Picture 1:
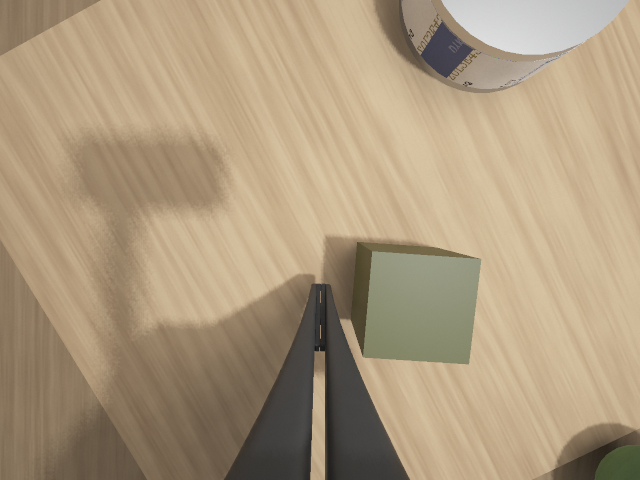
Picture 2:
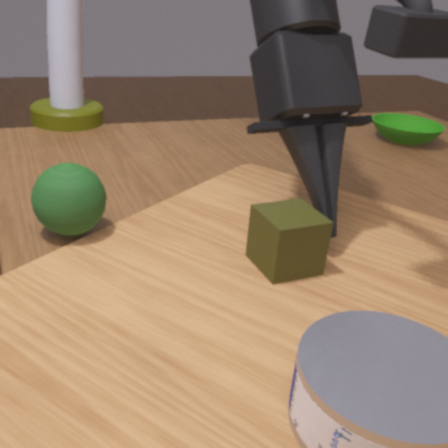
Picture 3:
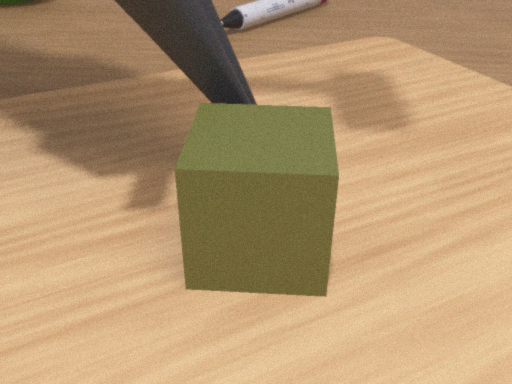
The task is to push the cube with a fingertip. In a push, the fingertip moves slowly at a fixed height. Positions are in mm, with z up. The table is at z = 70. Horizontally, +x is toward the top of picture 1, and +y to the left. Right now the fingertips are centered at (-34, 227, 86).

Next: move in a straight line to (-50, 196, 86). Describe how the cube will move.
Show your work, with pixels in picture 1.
The push goes from (320, 286) to (385, 318).
In picture 1, it goes mostly right.
The center of mass is at (405, 294). Projected to the push's height, it's at (402, 291).
The push's line passes below the center of mass.
Pushing right, below the center of mass, turns it counterclockwise.
Answer: It slides, and turns counterclockwise by about 40° (seen from above).
